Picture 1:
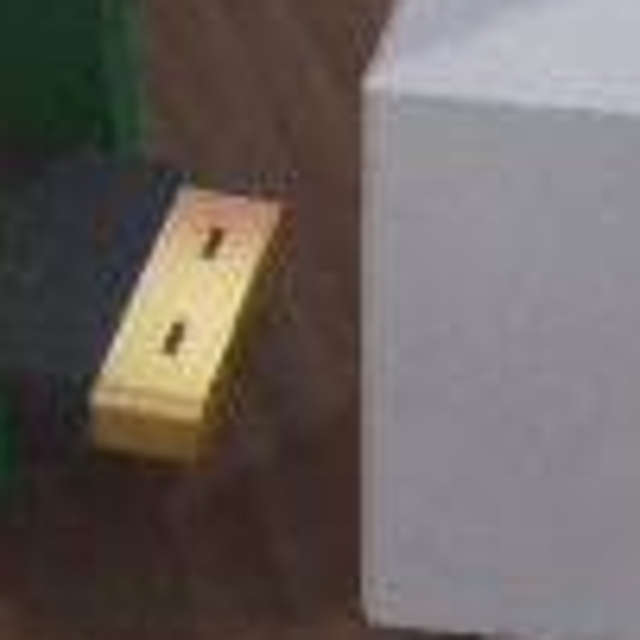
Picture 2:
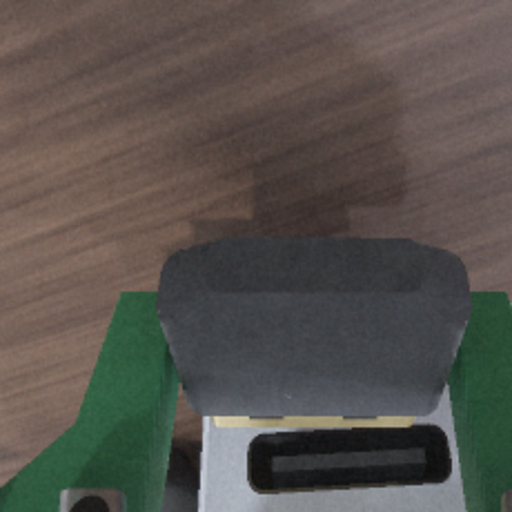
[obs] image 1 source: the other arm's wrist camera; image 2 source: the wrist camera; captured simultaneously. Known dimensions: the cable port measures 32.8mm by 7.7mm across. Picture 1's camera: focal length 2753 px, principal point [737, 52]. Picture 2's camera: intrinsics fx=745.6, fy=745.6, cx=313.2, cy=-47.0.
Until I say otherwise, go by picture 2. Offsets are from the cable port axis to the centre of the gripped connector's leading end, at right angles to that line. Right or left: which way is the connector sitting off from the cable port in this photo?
left

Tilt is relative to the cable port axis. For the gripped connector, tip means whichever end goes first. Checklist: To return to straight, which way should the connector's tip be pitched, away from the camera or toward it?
The tip should be pitched 6° toward the camera.

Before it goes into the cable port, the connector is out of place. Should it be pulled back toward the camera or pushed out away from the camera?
Pulled back

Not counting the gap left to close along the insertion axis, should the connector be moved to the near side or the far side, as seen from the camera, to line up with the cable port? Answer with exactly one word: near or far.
near

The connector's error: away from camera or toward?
Away from the camera.

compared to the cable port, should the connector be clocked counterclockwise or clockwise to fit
counterclockwise

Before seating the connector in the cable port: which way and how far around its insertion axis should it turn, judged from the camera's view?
counterclockwise 3°
